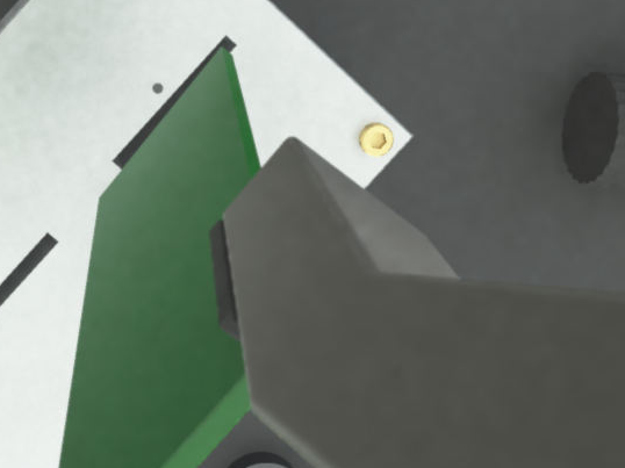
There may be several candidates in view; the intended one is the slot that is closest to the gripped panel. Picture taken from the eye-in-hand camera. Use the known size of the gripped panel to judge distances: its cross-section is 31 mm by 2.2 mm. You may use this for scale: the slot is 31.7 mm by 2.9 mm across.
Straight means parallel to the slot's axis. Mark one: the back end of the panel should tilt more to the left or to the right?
right
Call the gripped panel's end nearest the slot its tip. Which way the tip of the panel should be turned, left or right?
It should be turned to the left.
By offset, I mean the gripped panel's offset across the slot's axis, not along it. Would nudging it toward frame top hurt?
Yes
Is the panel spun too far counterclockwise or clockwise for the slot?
Counterclockwise
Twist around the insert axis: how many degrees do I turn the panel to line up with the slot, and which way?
5°, clockwise
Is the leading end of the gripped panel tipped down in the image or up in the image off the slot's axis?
up
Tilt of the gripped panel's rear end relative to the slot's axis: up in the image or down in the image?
down
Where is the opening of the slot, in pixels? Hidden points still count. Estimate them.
(174,103)
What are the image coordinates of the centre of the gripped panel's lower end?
(164,127)
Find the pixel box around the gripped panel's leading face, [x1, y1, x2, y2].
[98, 46, 232, 205]
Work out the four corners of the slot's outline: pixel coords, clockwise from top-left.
(226,34), (237,45), (123,171), (111,161)
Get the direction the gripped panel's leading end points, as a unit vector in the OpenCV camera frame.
[0.00, -0.29, 0.96]
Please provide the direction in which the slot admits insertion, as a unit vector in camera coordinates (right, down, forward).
[-0.11, -0.16, 0.98]
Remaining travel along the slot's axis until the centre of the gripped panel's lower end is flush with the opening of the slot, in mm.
Unclear from nearly end-on: about 20 to 42 mm. A look from the side would settle it.
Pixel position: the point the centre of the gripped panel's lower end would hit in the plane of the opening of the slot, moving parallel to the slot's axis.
(142,97)
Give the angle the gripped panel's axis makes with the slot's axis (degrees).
10°
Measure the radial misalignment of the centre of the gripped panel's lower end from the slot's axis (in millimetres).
6 mm
